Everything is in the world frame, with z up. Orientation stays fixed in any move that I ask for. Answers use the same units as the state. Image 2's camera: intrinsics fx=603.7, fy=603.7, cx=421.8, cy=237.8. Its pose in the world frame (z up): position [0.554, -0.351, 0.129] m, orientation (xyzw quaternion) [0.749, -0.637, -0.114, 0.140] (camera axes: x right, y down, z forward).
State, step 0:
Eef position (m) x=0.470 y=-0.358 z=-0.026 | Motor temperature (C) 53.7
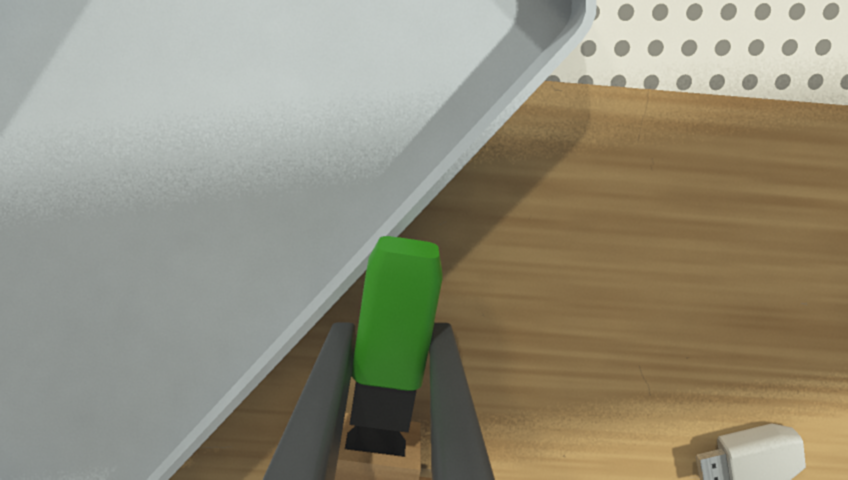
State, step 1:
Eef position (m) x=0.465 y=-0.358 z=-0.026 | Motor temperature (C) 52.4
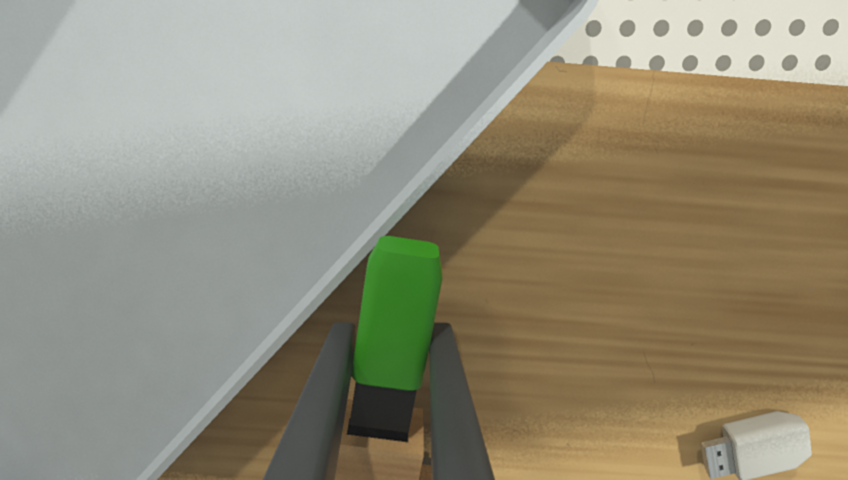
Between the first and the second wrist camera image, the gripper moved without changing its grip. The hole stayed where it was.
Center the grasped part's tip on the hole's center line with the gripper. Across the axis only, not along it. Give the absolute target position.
x=0.465 y=-0.358 z=-0.026
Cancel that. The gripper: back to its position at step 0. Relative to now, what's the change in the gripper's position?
x=0.005 y=0.000 z=0.000
